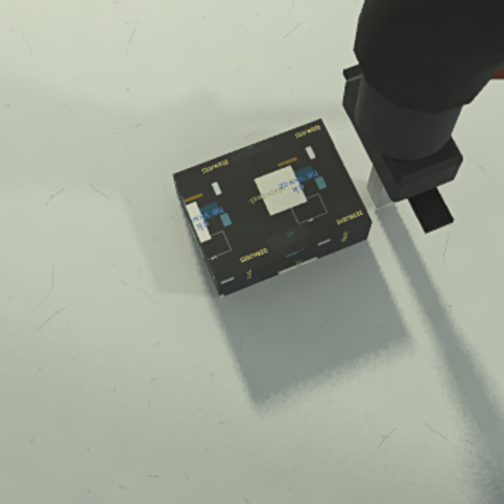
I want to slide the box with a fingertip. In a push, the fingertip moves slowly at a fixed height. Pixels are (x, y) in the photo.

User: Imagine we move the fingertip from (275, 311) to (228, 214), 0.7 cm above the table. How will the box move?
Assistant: It slides, and turns clockwise by about 35° (seen from above).
